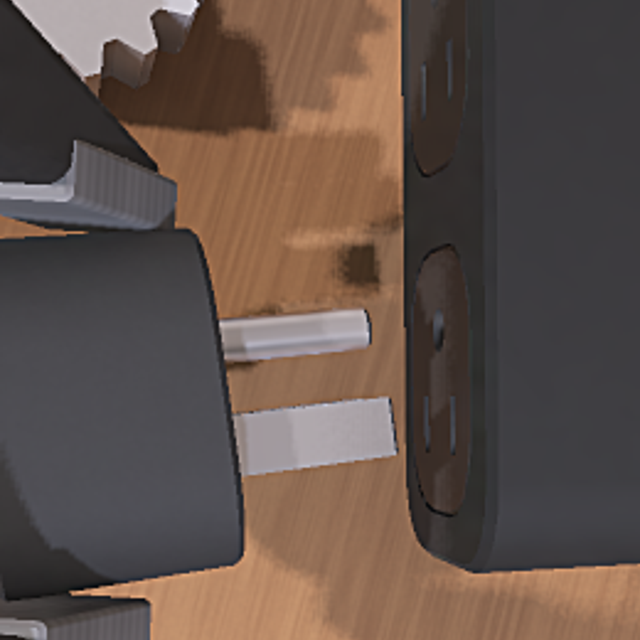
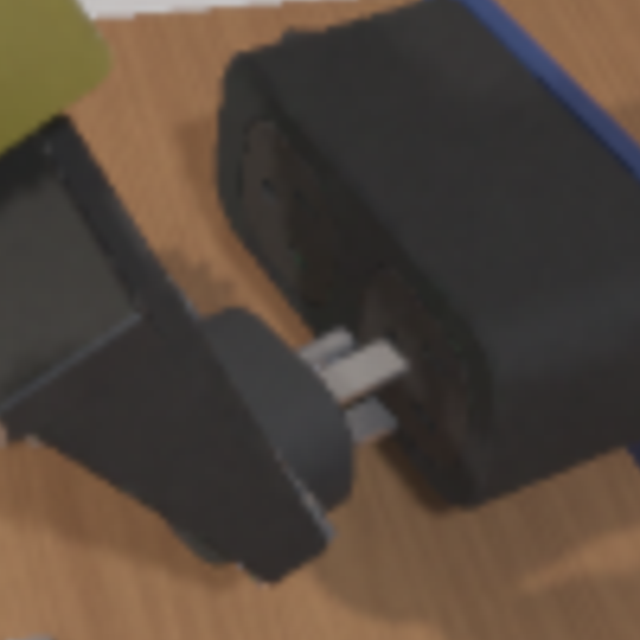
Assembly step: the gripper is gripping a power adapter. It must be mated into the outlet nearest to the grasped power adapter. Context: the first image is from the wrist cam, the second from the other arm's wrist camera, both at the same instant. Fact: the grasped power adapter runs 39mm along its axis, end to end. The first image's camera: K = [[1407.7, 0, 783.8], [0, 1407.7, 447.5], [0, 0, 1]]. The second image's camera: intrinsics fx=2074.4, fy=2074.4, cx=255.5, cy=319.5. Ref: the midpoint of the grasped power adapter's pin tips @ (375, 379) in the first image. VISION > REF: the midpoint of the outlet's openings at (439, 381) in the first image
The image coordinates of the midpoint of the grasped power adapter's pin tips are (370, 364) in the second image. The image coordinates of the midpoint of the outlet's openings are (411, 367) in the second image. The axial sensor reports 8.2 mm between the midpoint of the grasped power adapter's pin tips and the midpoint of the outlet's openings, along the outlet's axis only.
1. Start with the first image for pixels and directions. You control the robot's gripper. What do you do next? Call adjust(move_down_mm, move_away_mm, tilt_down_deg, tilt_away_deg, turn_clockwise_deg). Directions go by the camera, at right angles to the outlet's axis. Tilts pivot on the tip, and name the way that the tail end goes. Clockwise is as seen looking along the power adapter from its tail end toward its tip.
adjust(0.2, 4.4, -7, 1, 1)

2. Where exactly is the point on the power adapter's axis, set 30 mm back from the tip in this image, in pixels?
(76, 413)

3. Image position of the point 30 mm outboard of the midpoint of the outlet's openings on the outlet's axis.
(158, 380)

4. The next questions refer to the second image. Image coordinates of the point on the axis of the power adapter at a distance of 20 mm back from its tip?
(268, 413)

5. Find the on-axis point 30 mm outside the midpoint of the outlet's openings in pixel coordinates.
(247, 428)

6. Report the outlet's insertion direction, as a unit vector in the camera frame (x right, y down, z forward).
[0.87, -0.30, 0.39]

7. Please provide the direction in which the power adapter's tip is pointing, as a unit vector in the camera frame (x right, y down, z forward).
[0.80, -0.36, 0.47]

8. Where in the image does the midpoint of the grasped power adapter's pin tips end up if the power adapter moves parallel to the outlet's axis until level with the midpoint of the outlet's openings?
(414, 348)

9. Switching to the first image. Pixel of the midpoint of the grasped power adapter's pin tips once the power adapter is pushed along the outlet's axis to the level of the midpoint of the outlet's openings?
(448, 379)
